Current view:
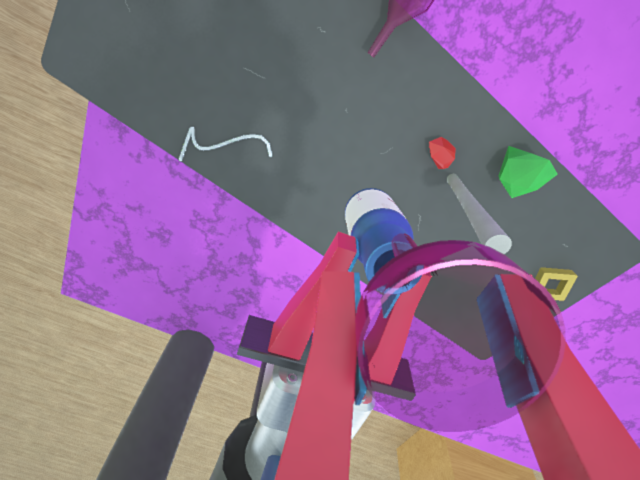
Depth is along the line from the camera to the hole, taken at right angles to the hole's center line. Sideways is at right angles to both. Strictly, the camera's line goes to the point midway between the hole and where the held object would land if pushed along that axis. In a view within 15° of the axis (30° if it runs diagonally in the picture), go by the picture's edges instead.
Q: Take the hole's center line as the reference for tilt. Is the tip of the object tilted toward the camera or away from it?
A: away
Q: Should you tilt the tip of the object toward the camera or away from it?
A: toward
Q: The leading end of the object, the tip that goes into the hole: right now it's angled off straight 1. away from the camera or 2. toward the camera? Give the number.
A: 1
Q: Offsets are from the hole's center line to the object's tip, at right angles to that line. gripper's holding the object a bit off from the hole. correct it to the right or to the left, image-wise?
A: to the left
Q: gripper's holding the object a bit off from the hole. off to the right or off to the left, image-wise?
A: to the right
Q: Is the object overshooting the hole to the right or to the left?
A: right
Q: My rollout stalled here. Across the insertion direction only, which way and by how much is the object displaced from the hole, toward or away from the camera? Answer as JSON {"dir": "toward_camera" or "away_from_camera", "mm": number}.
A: {"dir": "toward_camera", "mm": 9.2}
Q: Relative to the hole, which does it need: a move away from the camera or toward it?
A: away
